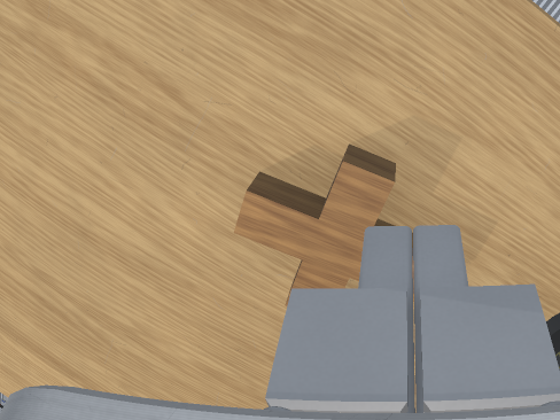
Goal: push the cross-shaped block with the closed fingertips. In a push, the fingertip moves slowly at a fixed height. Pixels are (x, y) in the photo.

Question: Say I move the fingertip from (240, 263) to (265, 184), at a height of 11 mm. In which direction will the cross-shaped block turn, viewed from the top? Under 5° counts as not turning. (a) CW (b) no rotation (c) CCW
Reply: a
